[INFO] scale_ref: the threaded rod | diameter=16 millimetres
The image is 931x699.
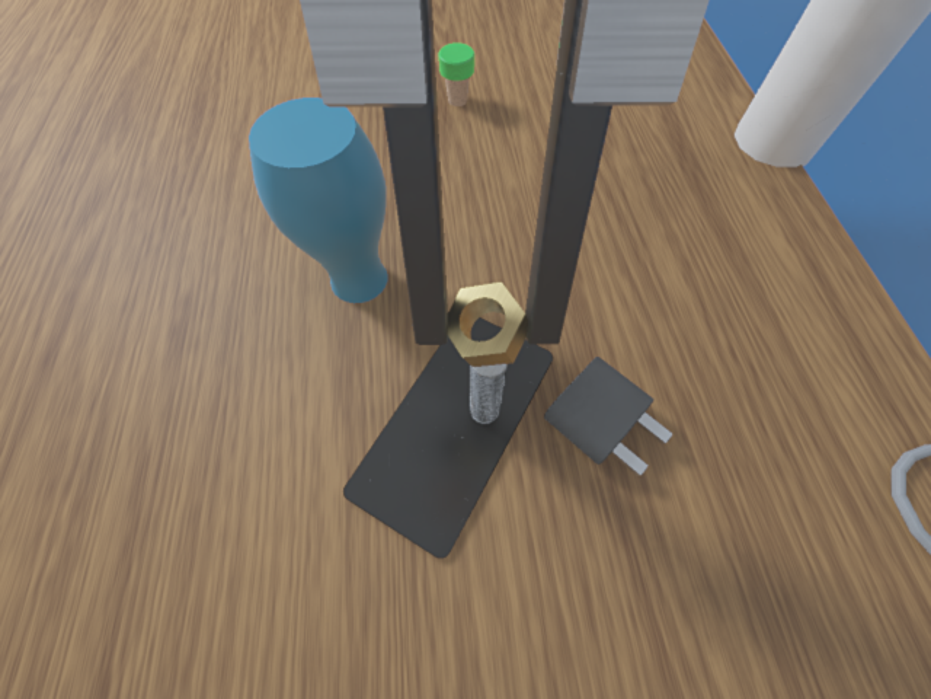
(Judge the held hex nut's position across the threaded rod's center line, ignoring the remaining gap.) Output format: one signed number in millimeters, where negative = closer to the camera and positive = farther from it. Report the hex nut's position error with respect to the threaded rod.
1.4
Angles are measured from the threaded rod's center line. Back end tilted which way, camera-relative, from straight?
Toward the camera.
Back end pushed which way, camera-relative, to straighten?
Away from the camera.
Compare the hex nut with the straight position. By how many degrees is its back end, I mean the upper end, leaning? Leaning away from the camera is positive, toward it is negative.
-10.6°
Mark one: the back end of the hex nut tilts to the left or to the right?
left
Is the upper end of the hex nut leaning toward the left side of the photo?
Yes
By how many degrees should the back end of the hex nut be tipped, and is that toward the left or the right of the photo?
15.6°, toward the right.
